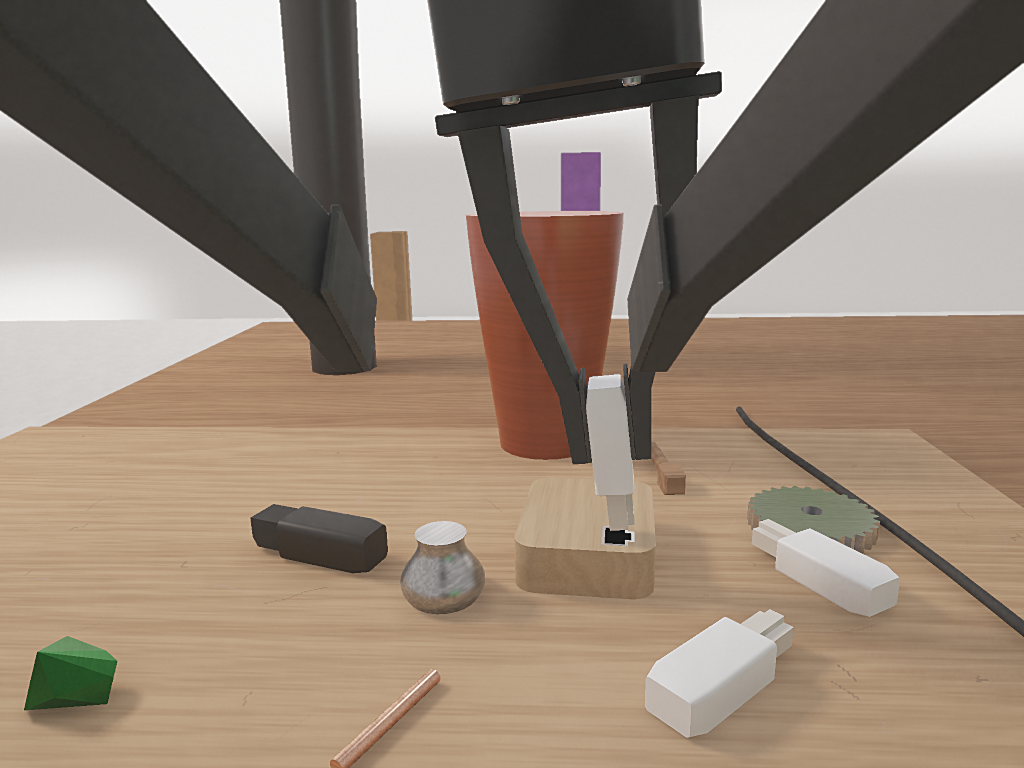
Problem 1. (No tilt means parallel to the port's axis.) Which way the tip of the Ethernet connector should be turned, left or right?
It should be turned to the left.
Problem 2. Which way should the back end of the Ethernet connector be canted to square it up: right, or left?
It should be canted right.
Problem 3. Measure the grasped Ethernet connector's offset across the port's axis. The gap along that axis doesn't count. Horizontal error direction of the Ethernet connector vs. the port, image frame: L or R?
R
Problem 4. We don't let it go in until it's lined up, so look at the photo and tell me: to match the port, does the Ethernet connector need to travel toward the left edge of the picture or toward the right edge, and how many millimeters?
Toward the left edge, 1 mm
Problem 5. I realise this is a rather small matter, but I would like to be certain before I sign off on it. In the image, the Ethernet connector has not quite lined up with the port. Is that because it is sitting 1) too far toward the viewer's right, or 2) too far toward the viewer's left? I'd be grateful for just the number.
1
